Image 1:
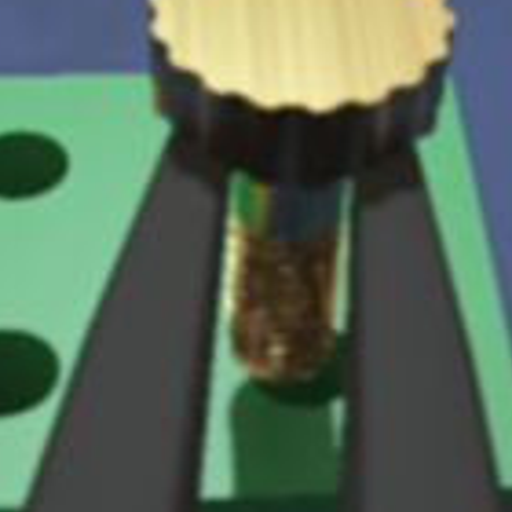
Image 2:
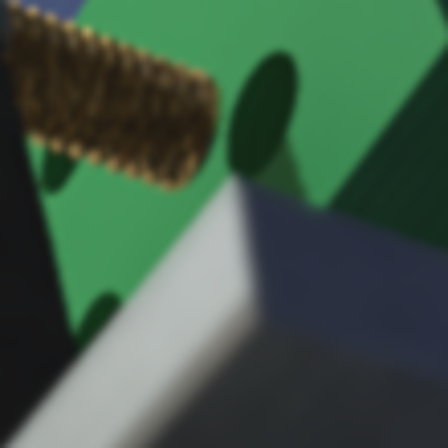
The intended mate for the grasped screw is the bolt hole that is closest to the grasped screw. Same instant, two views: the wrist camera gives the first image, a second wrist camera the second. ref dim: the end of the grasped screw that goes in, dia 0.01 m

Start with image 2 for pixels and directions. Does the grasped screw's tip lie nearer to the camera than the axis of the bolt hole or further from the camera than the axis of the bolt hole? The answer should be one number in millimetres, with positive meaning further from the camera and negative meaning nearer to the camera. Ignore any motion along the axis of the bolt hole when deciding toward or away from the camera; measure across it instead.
-0.2
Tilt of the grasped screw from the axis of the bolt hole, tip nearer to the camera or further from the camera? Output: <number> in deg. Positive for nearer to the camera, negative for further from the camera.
0
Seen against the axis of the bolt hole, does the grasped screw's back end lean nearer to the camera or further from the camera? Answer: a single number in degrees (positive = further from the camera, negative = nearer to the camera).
0
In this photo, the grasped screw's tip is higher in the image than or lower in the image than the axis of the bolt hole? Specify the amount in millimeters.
3.3 mm lower
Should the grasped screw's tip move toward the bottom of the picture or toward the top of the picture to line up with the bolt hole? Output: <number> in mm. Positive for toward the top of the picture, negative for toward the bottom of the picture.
3.3
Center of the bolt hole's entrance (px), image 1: (304, 362)
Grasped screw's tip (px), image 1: (280, 343)
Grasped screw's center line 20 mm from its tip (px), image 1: (290, 187)
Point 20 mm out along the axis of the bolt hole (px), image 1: (316, 213)
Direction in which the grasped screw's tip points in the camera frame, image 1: [-0.08, 0.78, 0.62]
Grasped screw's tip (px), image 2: (192, 133)
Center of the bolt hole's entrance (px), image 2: (261, 114)
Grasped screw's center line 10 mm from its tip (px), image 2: (79, 92)
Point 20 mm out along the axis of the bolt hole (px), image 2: (36, 31)
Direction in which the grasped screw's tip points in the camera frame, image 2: [0.90, 0.35, 0.26]
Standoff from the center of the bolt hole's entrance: 5.1 mm
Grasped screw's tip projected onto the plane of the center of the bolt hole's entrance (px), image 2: (248, 154)
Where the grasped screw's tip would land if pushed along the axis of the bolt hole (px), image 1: (277, 379)
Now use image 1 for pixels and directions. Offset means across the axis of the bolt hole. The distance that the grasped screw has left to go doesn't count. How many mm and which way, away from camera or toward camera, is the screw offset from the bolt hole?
2.3 mm toward the camera.
